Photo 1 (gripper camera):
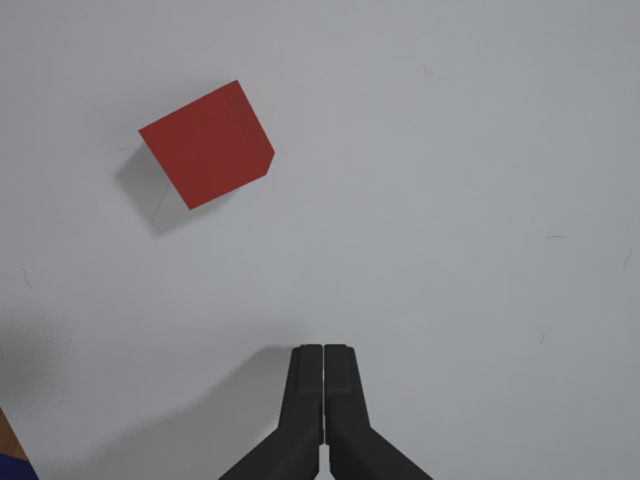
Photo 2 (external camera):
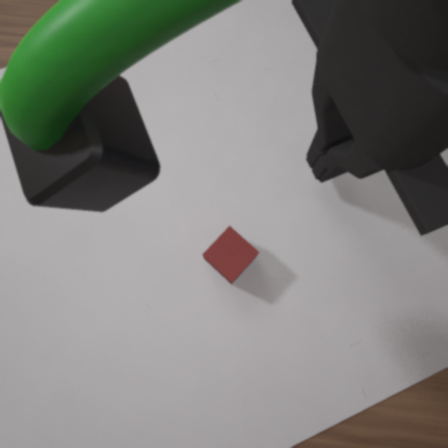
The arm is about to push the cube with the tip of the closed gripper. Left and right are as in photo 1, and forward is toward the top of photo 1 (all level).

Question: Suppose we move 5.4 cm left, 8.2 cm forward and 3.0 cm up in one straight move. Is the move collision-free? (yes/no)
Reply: yes

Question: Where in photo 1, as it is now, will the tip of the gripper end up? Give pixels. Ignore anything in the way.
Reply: (3, 132)

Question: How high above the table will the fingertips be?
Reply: 4.6 cm

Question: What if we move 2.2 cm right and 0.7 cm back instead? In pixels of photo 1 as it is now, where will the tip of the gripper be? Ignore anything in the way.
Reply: (388, 387)
